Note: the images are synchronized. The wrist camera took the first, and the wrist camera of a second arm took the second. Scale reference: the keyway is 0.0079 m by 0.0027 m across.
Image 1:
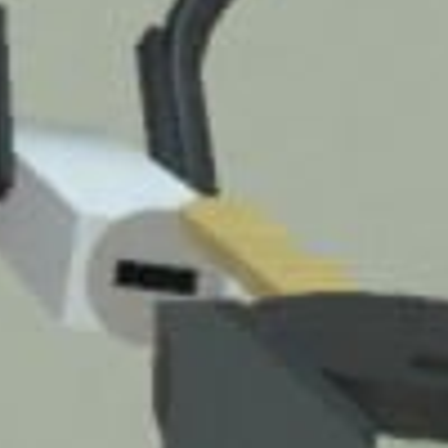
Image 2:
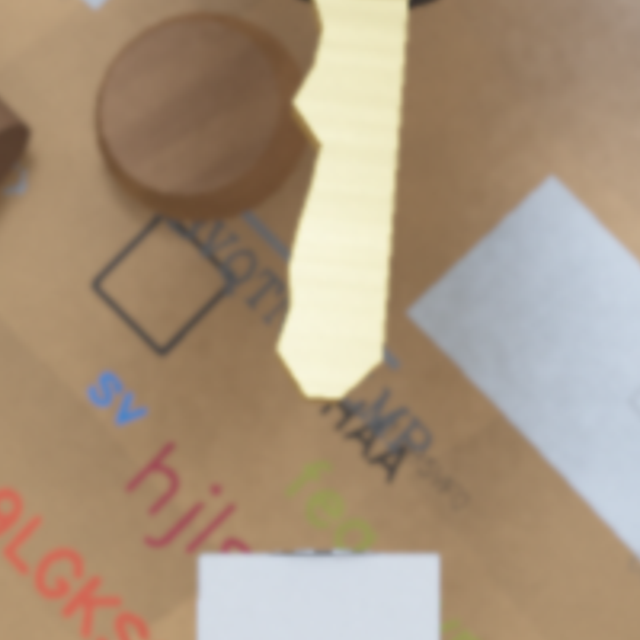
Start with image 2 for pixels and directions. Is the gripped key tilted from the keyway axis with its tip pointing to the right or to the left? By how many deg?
left, 4°
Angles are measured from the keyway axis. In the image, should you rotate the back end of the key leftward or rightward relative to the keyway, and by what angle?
Leftward, 4°
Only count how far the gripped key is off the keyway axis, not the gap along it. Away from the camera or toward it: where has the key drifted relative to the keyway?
Toward it
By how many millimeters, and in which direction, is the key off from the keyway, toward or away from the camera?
9 mm toward the camera
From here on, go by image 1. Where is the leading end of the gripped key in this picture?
(210, 209)
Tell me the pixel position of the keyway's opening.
(155, 277)
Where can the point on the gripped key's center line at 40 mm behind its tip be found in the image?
(400, 358)
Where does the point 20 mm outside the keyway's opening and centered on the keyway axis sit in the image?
(237, 353)
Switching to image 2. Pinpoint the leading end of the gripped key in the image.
(321, 399)
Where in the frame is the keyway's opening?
(323, 566)
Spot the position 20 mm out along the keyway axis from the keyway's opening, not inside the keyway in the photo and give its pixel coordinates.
(325, 306)
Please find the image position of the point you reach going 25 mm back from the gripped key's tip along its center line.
(348, 70)
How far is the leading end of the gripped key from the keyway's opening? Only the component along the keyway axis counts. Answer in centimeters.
1.0 cm
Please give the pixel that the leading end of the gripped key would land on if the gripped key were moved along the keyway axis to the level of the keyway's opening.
(320, 544)
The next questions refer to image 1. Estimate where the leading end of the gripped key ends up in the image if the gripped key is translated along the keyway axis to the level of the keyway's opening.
(170, 180)
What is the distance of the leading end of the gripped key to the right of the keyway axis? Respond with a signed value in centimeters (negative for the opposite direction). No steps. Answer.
0.1
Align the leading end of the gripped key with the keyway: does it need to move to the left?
yes
